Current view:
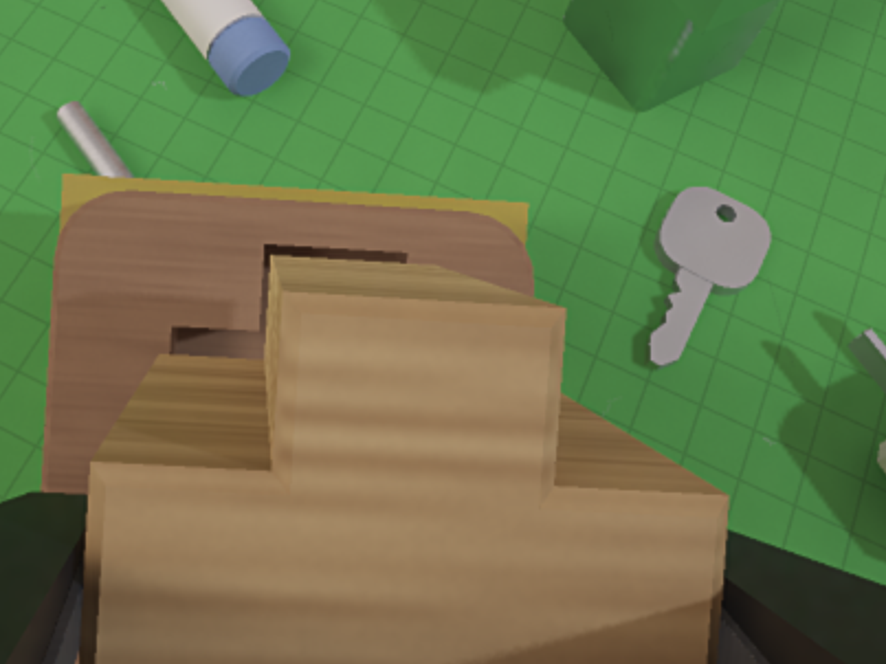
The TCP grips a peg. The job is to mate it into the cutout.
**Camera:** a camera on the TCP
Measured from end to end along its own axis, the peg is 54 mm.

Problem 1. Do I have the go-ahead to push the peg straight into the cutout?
Yes. It's lined up and straight, so slide it straight in.
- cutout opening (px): [326, 406]
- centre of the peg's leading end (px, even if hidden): [340, 444]
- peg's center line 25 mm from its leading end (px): [362, 503]
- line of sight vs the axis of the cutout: 11°
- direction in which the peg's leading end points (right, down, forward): [-0.04, -0.03, 1.00]
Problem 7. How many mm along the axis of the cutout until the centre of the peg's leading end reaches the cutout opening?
Unclear from nearly end-on: about 17 to 33 mm. A side view would settle it.
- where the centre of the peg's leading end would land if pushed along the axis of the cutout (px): [327, 406]
